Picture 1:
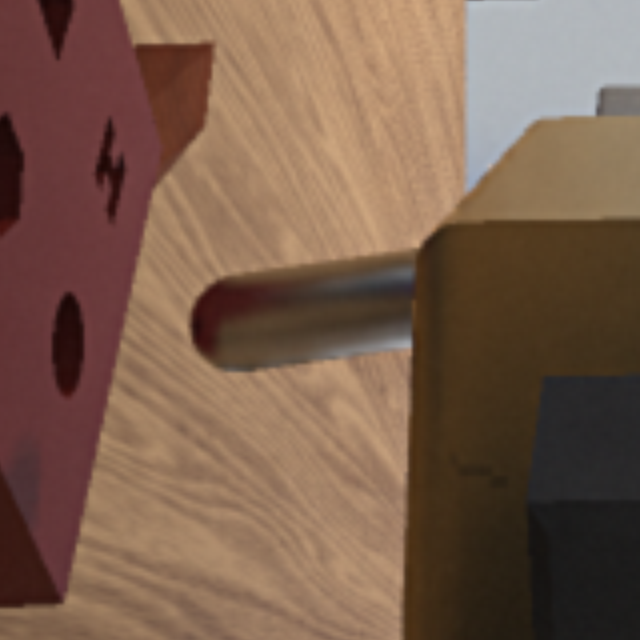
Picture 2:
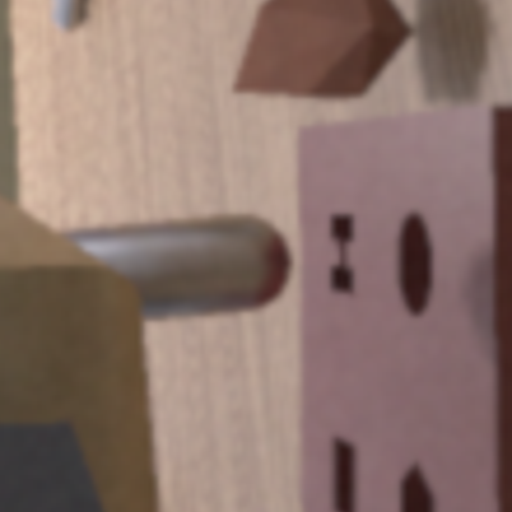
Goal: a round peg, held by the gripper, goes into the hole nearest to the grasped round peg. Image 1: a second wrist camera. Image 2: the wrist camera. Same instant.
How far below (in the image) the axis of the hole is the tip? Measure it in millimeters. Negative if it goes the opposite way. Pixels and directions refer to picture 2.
-0.4
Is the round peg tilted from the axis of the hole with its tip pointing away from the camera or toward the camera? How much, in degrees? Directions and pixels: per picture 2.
Toward, 2.2 deg
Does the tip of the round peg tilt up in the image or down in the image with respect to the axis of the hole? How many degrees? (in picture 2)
Up, 6.2 deg
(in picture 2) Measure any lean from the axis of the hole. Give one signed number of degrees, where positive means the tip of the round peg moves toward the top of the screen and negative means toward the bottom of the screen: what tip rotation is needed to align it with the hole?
-6.2
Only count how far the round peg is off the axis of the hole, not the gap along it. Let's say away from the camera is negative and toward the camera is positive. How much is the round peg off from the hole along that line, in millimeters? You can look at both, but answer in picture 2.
-1.2 mm
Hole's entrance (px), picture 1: (68, 344)
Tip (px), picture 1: (192, 329)
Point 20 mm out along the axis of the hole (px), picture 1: (317, 332)
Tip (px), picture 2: (289, 257)
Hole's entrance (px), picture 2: (414, 263)
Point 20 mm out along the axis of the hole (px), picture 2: (164, 261)
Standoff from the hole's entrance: 9.6 mm
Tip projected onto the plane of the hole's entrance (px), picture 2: (409, 258)
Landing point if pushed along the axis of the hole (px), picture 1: (72, 335)
